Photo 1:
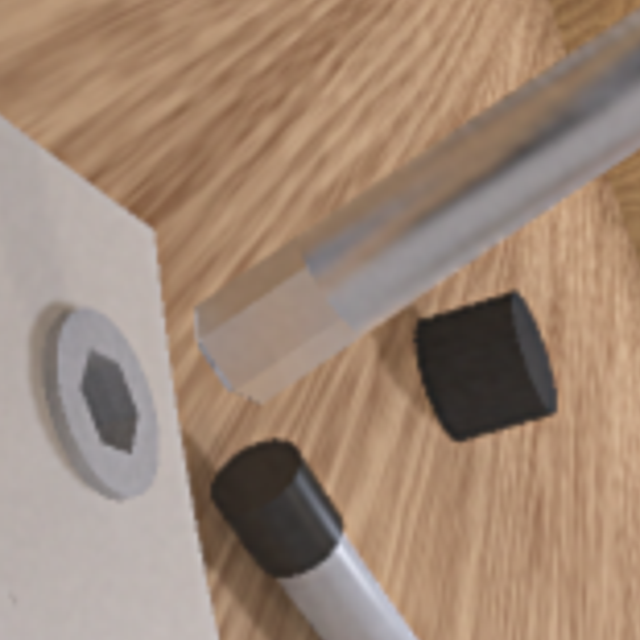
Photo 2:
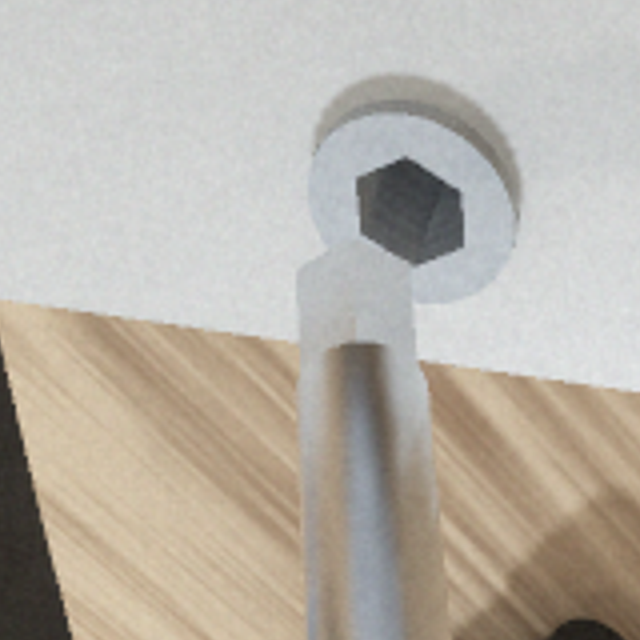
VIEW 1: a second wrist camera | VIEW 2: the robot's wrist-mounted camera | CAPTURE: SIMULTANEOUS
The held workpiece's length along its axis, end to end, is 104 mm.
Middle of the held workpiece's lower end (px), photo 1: [222, 359]
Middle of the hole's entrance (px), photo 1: [110, 401]
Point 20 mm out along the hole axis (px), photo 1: [338, 336]
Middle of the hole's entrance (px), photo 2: [410, 213]
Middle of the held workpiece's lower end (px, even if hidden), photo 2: [354, 288]
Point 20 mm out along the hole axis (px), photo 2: [335, 420]
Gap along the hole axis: 11.9 mm
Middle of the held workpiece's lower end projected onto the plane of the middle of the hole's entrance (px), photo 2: [399, 167]
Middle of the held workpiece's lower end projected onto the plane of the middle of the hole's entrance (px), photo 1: [87, 398]
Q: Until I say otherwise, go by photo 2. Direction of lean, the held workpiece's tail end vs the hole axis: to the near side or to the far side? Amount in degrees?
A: Near side, 7°
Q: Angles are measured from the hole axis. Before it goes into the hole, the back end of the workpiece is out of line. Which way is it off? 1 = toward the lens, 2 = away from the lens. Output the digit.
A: 1
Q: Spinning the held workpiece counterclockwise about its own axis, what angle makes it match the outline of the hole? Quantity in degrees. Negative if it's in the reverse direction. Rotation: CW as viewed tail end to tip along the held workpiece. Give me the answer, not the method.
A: 0
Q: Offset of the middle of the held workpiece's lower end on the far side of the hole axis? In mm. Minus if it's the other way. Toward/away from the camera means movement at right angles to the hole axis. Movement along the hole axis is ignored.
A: -3.0
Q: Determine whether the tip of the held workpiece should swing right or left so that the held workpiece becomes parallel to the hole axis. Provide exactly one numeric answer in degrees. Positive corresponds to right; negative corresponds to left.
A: 16
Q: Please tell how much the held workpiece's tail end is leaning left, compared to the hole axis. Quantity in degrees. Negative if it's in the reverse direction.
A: -16
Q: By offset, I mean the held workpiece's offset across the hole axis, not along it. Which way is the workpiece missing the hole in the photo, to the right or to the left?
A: It's missing it to the left.
